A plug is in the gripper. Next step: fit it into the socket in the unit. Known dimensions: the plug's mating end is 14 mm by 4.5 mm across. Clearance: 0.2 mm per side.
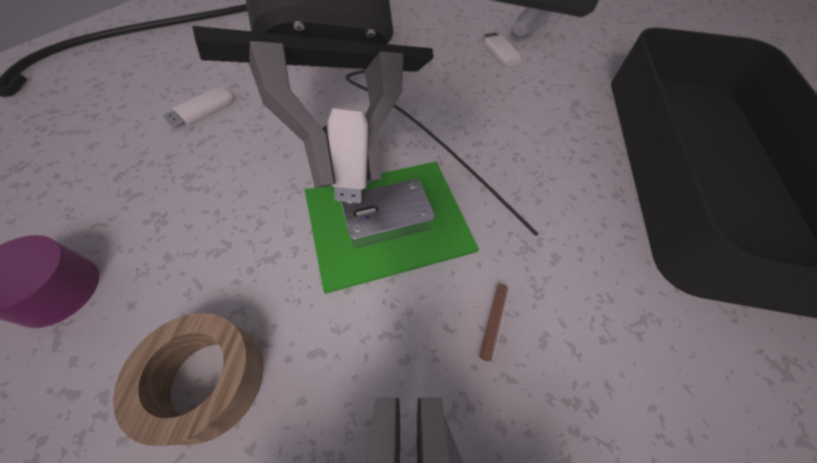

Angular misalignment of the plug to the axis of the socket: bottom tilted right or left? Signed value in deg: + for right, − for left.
-10
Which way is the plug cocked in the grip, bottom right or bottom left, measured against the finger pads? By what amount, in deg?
0°
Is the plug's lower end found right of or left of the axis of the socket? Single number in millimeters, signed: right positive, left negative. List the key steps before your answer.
Bottom at (348, 200), socket at (365, 210)
Gap along the axis ≈ 8.6 mm
Pushed straight in, it lands at (350, 209)
Its miss has a component of 15.0 px left
Scale that way ≈ 1.74 px/mm
Offset = 15.0 / 1.74 = 8.6 mm
So: -8.6
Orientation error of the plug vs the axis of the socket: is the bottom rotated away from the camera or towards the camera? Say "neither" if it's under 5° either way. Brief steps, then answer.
If it were straight, the plug would be seen about 38° from end-on
It's seen about 64° from end-on
Its tail end leans 64 - 38 = 26° away from the camera, so its bottom points towards the camera
So: Towards
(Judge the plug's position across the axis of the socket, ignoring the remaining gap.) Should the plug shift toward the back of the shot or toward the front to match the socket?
Toward the front
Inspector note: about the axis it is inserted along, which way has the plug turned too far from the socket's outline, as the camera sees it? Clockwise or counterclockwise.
clockwise
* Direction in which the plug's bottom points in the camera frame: [-0.09, 0.85, 0.52]
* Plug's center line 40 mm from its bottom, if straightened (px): (336, 146)
